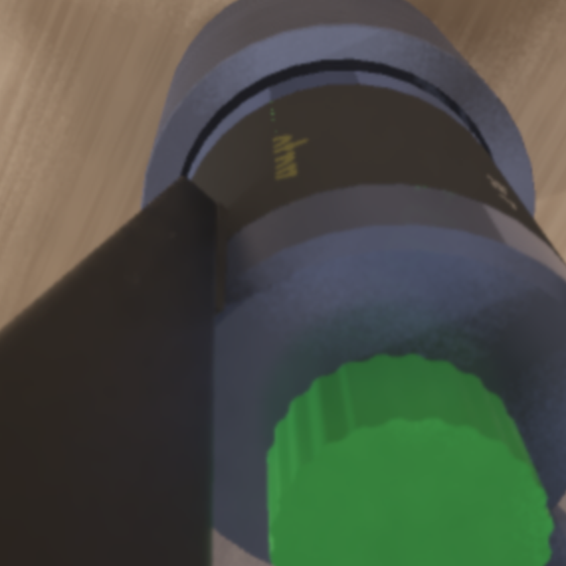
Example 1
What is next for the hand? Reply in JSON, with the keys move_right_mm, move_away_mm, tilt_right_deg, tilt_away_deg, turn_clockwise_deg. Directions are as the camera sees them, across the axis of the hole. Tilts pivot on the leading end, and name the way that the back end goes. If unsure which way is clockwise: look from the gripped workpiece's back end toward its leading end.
{"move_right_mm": 0.0, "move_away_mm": 0.0, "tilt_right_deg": 0, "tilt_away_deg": 0, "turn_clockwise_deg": 0}
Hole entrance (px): x=338, y=217
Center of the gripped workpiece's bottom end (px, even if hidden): x=338, y=221
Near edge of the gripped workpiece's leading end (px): x=307, y=82
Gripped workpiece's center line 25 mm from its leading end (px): x=353, y=284
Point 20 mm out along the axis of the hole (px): x=348, y=265
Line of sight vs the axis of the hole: 23°
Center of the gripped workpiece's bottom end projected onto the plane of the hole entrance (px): x=338, y=217
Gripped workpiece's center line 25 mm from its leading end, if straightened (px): x=353, y=284
